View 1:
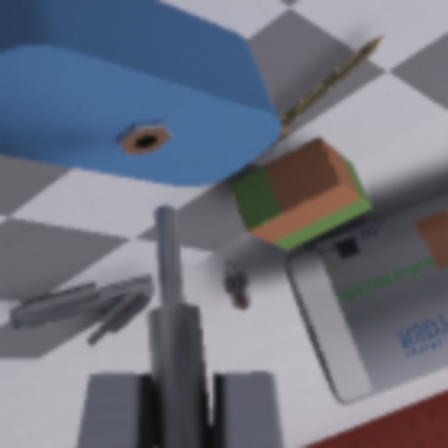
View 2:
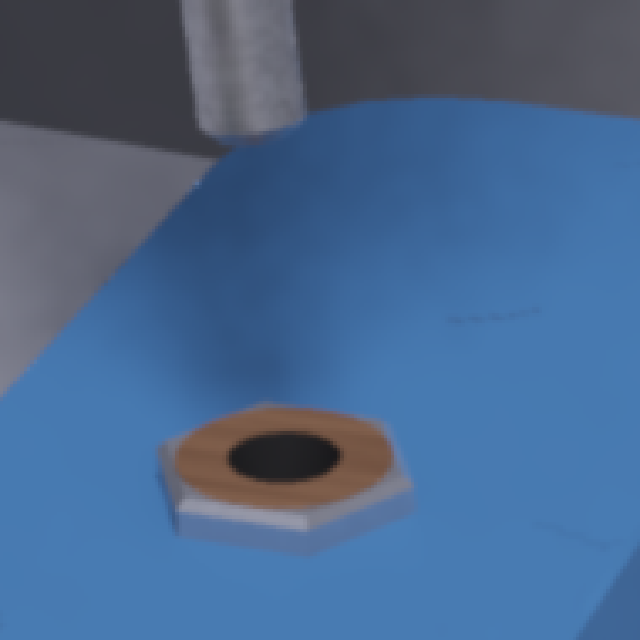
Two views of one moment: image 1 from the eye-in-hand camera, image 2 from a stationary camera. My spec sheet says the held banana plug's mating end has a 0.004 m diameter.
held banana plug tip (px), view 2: [254, 135]
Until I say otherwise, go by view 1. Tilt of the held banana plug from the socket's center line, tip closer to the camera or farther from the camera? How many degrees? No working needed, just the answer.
closer, 1°
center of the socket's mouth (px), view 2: [284, 457]
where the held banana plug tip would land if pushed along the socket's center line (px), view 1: [145, 143]
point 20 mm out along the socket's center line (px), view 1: [175, 241]
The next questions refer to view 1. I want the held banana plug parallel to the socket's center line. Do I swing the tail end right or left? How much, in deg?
right, 11°
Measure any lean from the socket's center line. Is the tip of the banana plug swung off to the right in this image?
Yes.
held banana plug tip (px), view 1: [164, 208]
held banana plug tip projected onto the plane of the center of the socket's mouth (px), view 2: [270, 459]
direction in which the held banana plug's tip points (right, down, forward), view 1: [-0.12, -0.85, 0.51]
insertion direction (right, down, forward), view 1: [-0.30, -0.81, 0.51]
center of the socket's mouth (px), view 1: [145, 141]
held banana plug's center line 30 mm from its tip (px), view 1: [180, 389]
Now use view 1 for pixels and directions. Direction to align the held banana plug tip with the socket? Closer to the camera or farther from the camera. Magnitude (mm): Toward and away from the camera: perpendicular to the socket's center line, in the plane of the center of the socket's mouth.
closer, 1 mm
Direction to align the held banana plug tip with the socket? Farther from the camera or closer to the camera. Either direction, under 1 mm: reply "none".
none
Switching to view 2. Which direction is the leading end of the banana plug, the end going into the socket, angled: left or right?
right
